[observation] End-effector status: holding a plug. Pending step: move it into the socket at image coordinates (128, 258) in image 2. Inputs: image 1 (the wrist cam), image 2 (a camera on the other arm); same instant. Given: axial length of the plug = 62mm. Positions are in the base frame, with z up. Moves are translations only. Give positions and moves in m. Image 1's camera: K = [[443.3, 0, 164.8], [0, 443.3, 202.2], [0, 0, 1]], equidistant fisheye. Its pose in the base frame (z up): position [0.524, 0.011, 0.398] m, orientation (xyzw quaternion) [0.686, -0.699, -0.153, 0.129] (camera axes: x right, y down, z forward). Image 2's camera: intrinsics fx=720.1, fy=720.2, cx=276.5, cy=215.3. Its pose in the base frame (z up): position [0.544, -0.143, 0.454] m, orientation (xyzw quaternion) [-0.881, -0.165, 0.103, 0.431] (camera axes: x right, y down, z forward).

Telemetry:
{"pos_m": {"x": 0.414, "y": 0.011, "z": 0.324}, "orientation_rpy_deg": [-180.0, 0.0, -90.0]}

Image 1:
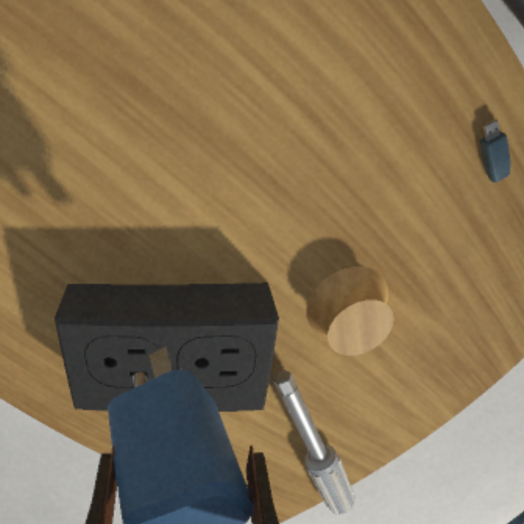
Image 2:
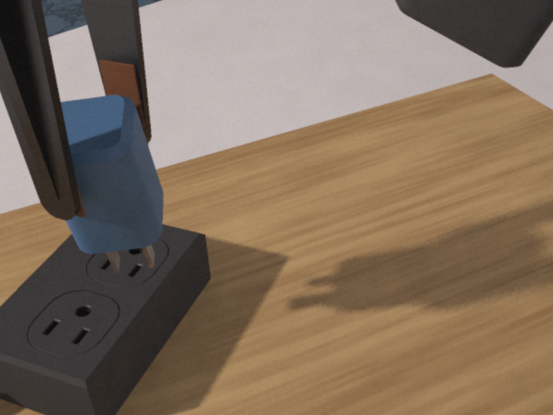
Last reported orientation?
[-180.0, 0.0, -90.0]
